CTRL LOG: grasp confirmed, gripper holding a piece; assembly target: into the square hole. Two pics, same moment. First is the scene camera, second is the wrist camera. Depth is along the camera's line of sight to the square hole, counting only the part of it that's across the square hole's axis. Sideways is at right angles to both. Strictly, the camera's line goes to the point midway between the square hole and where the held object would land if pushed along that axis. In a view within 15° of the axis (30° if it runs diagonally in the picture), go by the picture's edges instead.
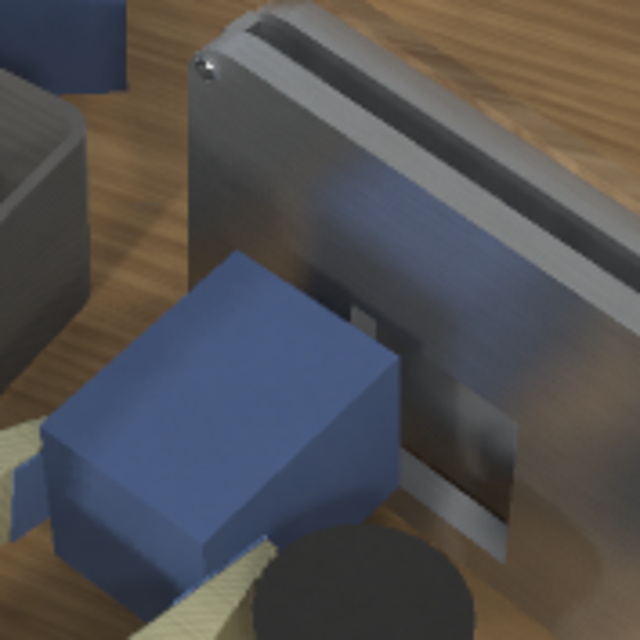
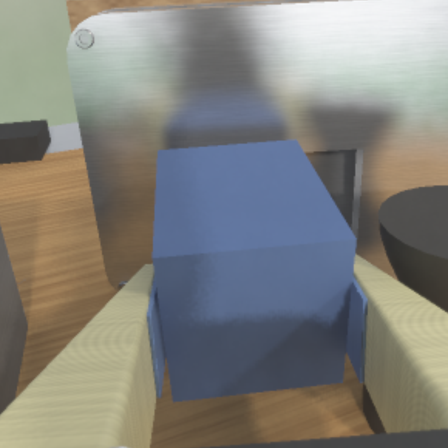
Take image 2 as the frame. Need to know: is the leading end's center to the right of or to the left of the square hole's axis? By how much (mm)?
Left, 17.9 mm
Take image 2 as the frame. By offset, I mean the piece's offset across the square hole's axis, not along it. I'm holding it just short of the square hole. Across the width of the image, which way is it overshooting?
To the left.
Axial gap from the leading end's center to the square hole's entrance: 7.3 mm
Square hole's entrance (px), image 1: [428, 434]
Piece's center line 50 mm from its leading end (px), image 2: [257, 326]
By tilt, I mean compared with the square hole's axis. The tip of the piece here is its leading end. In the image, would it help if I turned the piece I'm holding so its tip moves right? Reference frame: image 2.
Yes
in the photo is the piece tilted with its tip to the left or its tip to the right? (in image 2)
left
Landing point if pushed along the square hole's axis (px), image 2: [229, 195]
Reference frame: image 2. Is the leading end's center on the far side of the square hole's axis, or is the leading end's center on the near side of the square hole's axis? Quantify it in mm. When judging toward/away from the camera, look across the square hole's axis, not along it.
Near side, 11.1 mm
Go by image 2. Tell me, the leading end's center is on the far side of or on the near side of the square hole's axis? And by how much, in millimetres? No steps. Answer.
Near side, 11.1 mm
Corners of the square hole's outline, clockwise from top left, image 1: [351, 303], [518, 424], [504, 564], [345, 444]
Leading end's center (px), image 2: [230, 206]
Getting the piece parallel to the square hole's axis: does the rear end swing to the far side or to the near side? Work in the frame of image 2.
Near side
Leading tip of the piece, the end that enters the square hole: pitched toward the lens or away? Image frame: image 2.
Toward the lens
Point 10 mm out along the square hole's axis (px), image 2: [302, 228]
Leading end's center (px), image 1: [318, 368]
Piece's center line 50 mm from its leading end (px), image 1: [125, 549]
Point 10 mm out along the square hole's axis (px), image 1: [389, 466]
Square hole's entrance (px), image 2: [296, 213]
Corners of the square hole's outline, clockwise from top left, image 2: [230, 156], [363, 148], [355, 263], [235, 271]
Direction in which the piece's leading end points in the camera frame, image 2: [-0.11, -0.49, 0.87]
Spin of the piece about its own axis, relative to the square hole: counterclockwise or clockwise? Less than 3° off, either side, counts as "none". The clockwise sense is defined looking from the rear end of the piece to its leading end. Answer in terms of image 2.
none
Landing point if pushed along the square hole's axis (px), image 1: [346, 346]
